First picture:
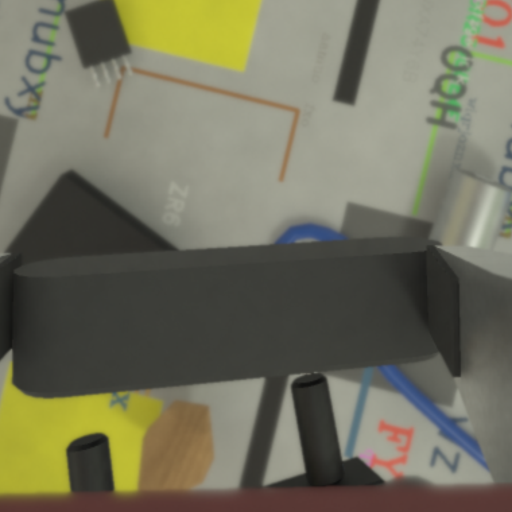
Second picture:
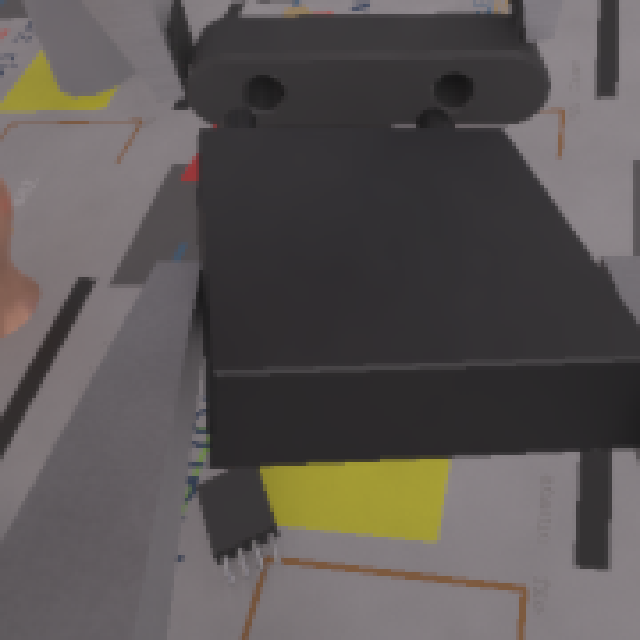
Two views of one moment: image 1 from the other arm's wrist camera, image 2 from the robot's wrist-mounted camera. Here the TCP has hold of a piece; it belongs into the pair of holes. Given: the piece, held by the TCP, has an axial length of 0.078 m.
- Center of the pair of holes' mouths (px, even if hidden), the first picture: (229, 365)
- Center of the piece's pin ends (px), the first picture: (202, 407)
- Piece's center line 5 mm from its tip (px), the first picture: (207, 440)
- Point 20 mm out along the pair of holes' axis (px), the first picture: (232, 501)
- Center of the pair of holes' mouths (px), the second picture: (358, 93)
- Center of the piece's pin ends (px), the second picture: (336, 122)
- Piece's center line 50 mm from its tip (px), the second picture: (391, 275)
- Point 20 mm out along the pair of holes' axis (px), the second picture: (362, 152)
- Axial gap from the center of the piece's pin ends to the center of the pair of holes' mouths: 6.5 mm
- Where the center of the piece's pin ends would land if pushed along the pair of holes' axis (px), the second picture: (336, 103)
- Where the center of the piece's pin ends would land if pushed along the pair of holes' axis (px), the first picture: (201, 363)

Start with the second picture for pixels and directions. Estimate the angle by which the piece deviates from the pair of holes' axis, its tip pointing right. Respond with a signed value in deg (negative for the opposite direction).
-8

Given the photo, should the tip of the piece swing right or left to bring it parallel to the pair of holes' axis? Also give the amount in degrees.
Right, 8°

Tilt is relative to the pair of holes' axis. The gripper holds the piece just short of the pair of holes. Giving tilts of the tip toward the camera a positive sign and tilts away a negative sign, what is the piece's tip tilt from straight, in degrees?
-6°

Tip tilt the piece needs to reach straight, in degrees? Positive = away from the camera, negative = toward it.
-6°

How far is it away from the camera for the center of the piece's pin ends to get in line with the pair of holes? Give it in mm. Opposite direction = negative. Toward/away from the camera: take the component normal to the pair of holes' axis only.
-2.0

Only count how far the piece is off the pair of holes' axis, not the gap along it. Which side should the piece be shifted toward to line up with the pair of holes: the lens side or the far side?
the lens side

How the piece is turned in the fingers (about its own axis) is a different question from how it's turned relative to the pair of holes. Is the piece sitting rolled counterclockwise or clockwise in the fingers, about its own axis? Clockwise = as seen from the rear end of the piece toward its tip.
Clockwise

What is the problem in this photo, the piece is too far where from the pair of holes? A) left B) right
A

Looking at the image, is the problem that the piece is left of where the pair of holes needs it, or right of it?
It's left of it.

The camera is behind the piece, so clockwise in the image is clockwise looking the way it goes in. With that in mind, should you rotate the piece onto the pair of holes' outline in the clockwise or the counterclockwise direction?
Rotate it in the counterclockwise direction.

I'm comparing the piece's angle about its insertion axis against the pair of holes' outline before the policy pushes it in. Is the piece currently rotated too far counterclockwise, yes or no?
No.

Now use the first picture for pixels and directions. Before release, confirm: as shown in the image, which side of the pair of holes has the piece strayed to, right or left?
Left

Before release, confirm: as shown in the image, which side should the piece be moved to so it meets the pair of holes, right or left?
Right
